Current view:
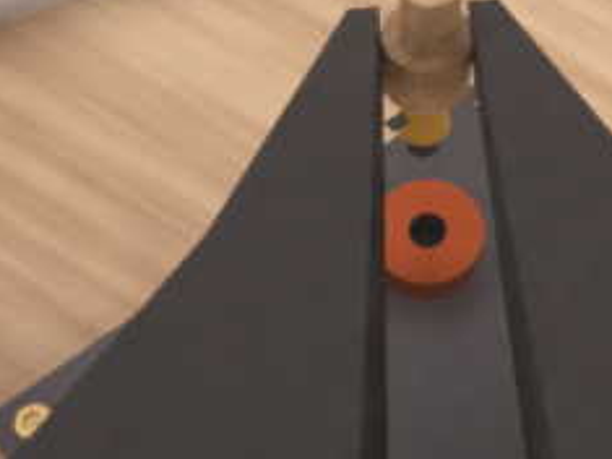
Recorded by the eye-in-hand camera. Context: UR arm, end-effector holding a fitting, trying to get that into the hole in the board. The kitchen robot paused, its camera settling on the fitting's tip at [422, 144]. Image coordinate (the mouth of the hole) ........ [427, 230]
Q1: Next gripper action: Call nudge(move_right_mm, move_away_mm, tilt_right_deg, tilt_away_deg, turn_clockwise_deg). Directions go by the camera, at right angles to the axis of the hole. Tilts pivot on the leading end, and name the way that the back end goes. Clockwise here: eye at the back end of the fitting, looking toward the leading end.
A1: nudge(1.5, -1.9, 0, -3, 0)
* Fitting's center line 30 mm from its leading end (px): [428, 20]
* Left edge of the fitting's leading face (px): [406, 143]
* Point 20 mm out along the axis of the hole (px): [430, 174]
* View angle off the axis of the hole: 24 deg
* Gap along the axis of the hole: 2.58 cm
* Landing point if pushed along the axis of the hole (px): [419, 219]
